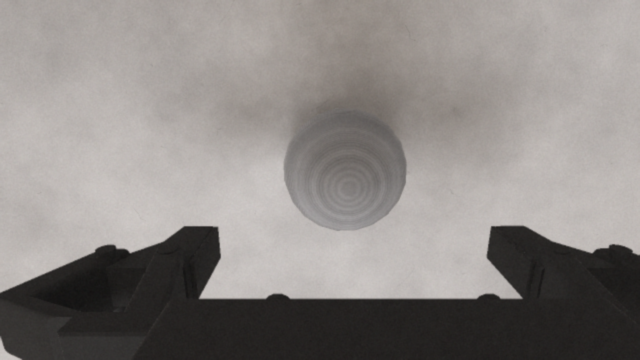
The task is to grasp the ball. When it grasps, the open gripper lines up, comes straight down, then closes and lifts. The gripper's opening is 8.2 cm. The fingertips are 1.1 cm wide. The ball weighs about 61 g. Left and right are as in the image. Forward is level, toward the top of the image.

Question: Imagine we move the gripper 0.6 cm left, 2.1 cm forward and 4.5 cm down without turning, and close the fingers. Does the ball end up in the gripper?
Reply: No.

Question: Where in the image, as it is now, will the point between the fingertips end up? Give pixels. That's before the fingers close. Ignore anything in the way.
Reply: (331, 145)

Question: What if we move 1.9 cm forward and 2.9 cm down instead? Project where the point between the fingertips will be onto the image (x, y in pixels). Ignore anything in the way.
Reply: (348, 158)

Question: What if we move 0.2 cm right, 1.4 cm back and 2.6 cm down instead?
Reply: (352, 244)

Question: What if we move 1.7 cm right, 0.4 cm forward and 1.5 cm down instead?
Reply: (401, 211)

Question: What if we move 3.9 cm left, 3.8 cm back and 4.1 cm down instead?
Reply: (257, 277)

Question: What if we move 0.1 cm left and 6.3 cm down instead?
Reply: (341, 181)

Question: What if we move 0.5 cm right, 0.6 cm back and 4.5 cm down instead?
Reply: (356, 207)

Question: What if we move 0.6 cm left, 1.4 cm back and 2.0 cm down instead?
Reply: (330, 251)

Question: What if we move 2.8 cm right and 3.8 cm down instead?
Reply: (414, 199)
